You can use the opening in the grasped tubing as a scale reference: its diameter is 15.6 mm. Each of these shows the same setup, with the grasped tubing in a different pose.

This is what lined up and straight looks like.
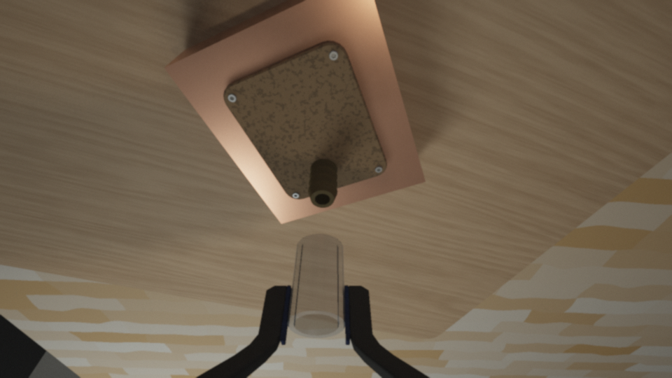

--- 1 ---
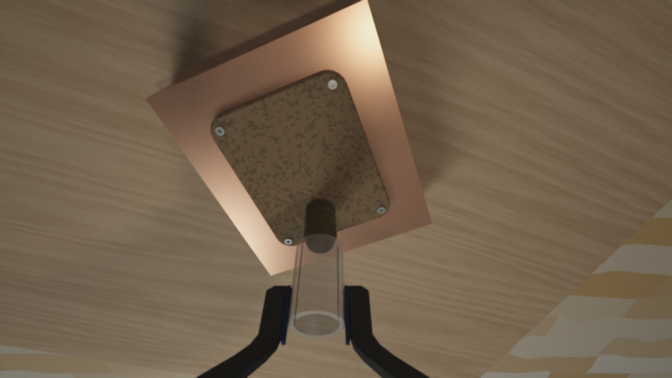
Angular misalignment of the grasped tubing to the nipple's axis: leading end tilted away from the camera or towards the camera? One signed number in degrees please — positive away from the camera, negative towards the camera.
-9.8

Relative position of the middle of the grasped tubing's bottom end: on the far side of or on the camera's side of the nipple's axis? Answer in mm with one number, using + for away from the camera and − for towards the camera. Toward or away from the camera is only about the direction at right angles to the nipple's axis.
0.0

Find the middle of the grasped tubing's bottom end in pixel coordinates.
(320, 248)

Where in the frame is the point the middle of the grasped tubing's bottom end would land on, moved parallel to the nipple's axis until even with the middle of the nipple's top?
(320, 243)

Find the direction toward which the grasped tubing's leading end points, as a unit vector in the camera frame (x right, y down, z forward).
[0.00, -0.65, 0.76]

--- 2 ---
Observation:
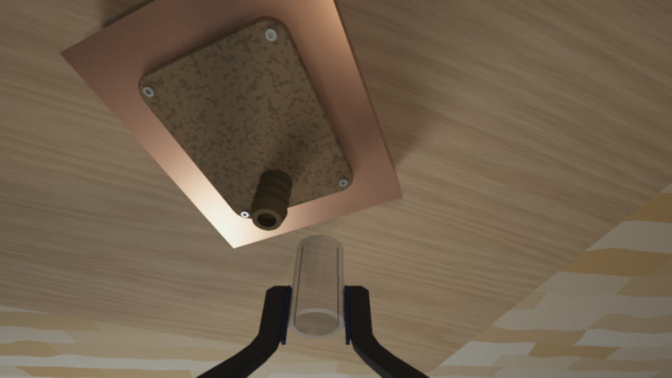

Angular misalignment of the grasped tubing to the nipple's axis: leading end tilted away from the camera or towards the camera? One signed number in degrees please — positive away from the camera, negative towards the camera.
0.0

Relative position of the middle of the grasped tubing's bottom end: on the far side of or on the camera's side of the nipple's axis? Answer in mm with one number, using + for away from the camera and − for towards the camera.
13.6

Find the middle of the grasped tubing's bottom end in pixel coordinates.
(320, 250)

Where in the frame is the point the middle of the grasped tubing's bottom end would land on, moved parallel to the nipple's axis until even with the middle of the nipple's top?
(320, 249)

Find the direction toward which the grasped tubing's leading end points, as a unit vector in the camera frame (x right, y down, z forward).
[0.00, -0.61, 0.79]
